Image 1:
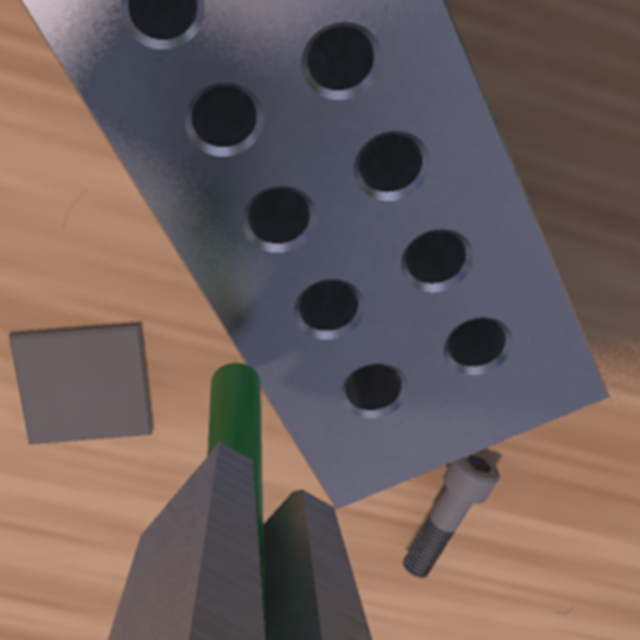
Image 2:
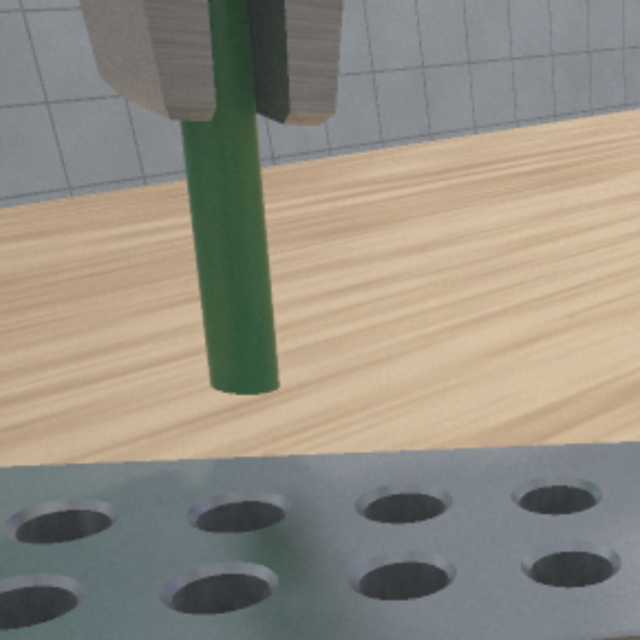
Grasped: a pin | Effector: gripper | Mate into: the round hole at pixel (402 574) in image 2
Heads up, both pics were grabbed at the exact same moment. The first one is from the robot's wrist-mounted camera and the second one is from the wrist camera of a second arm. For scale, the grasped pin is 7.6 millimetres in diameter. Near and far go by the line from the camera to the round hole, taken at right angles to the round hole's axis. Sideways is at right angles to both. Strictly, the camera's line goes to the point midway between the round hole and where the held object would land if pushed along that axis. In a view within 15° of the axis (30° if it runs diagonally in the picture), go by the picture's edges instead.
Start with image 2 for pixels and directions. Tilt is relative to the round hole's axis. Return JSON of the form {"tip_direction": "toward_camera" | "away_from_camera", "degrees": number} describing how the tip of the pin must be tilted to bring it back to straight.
{"tip_direction": "away_from_camera", "degrees": 1.8}

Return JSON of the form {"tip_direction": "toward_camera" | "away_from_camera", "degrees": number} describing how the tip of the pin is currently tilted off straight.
{"tip_direction": "toward_camera", "degrees": 1.8}

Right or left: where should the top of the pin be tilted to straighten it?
left

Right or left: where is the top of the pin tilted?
right

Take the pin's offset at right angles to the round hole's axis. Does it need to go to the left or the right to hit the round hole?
right

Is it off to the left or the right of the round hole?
left

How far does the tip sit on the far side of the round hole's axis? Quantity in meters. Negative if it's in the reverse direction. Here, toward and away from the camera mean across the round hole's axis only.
+0.0361

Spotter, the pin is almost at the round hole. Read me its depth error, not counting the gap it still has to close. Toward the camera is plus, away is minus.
-36.1 mm
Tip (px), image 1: (235, 384)
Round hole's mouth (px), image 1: (391, 166)
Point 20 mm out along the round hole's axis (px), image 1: (419, 234)
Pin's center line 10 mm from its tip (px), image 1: (235, 422)
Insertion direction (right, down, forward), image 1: [-0.05, -0.54, 0.84]
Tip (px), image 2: (245, 384)
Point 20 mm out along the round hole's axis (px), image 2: (377, 398)
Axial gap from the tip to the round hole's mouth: 0.0090 m
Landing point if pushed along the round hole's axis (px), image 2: (259, 453)
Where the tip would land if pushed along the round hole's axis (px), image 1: (232, 350)

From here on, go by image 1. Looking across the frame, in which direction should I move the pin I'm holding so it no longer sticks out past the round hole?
To the right.

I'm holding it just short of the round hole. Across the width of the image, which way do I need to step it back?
To the right.
